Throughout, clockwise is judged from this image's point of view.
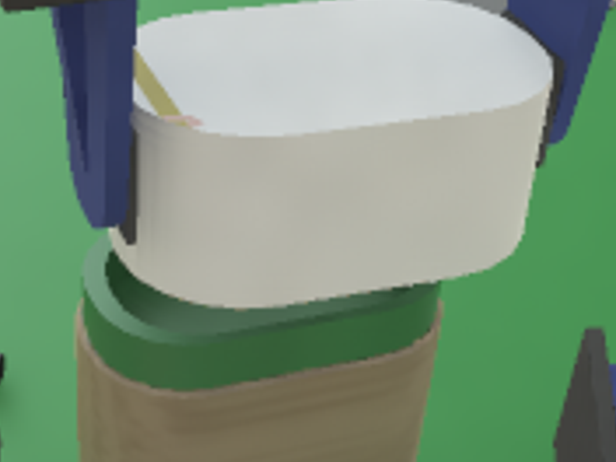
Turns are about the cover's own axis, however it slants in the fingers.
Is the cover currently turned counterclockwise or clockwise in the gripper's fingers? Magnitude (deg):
clockwise, 2°
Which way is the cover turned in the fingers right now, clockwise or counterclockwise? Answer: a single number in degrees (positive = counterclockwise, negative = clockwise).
-2
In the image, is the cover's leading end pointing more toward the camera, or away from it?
away
